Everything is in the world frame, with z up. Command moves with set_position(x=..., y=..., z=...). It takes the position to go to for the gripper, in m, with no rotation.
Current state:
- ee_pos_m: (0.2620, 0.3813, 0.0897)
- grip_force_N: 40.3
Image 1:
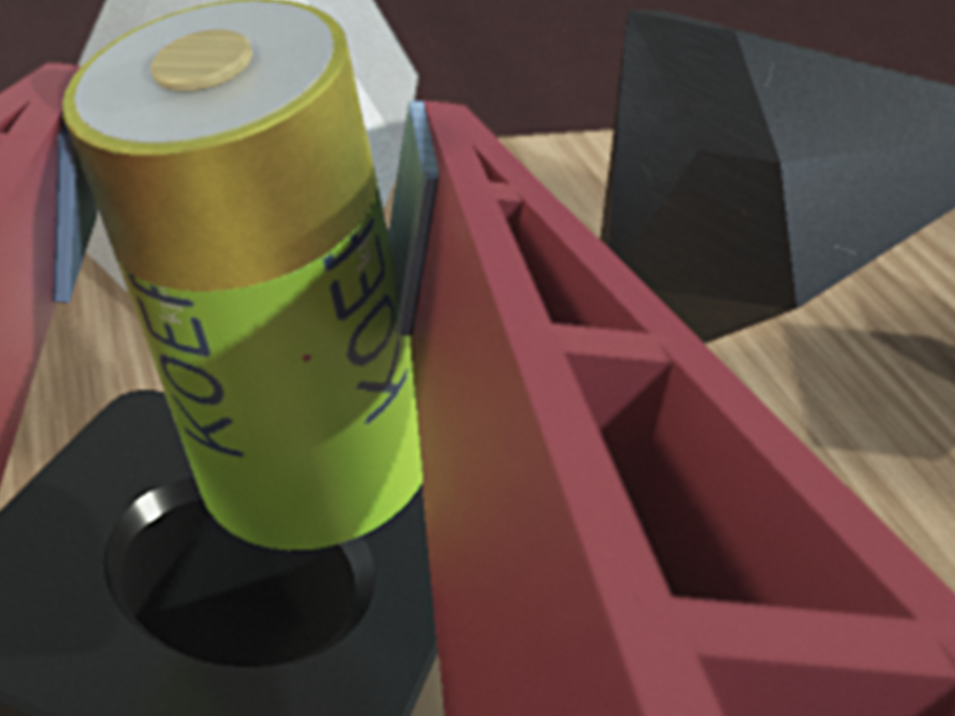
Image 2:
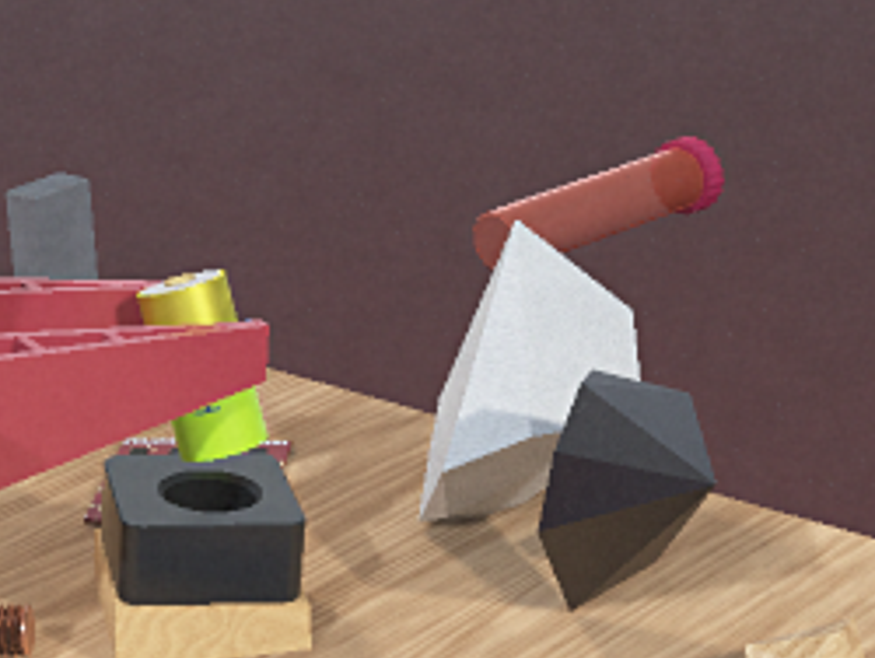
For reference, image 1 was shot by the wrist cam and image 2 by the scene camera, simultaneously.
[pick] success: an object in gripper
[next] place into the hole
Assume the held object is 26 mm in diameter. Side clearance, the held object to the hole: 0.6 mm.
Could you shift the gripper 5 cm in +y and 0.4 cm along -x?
set_position(x=0.2580, y=0.4313, z=0.0897)
